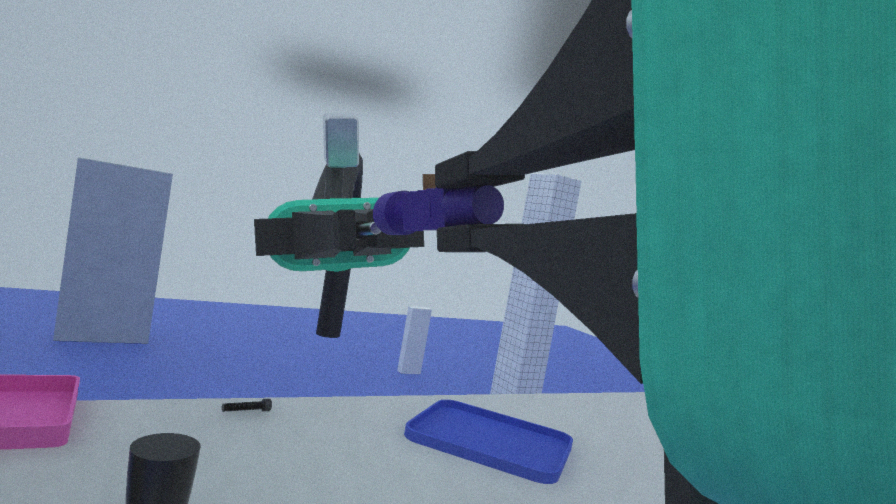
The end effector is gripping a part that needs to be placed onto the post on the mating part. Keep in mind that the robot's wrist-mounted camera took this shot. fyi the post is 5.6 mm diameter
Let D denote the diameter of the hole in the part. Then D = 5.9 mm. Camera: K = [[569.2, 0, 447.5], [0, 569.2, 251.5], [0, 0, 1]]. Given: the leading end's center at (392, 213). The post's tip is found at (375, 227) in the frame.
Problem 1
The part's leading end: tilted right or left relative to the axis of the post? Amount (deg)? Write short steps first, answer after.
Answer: Leading end at (392, 213)
50 mm back along its center line: (460, 207)
If it were straight, that would be at (433, 204)
The difference has a component of 27.3 px right
At about 3.0 px/mm, that's 27.3 / 3.0 = 9.1 mm
Its rear end leans asin(9.1 / 50) = 10° that way, so its leading end points left
Answer: Left, 10°

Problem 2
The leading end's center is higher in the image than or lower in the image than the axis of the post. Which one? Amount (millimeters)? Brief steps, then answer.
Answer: Leading end at (392, 213), post at (375, 227)
Gap along the axis ≈ 27.3 mm
Pushed straight on, it lands at (376, 217)
Its miss has a component of 10.5 px toward the top of the picture
Scale that way ≈ 2.29 px/mm
Offset = 10.5 / 2.29 = 4.6 mm
Answer: Higher, 4.6 mm

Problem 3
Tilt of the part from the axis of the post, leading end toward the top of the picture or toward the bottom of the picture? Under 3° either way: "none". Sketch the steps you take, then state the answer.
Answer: Leading end at (392, 213)
50 mm back along its center line: (460, 207)
If it were straight, that would be at (433, 204)
The difference has a component of 1.9 px toward the bottom of the picture
At about 3.2 px/mm, that's 1.9 / 3.2 = 0.6 mm
Its rear end leans asin(0.6 / 50) = 1° that way, so its leading end points toward the top of the picture
Answer: none
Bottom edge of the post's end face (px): (375, 233)
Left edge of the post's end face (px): (370, 227)
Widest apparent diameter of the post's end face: 11 px
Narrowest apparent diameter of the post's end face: 11 px
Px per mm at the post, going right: 2.2
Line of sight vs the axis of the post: 13°
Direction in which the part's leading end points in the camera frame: [-0.51, -0.02, 0.86]
